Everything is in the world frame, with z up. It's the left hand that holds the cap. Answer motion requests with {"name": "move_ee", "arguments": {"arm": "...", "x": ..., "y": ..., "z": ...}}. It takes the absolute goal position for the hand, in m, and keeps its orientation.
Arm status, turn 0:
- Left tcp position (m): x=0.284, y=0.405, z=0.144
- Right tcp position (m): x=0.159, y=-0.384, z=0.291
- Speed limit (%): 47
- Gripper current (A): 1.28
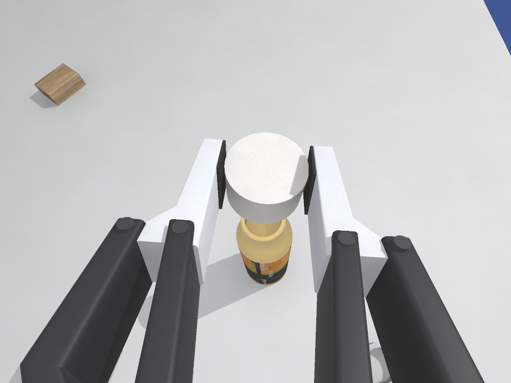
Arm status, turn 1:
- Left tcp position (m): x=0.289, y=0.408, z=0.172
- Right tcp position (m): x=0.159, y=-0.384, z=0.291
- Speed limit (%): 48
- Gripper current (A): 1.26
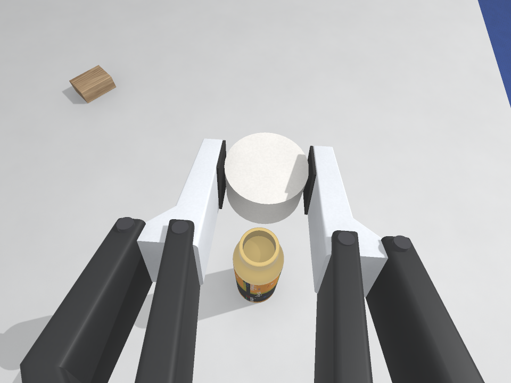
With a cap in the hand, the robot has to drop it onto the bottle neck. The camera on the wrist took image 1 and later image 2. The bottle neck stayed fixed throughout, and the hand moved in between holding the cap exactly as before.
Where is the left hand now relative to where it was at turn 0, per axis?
x=0.005, y=0.003, z=0.028

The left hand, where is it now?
x=0.289, y=0.408, z=0.172
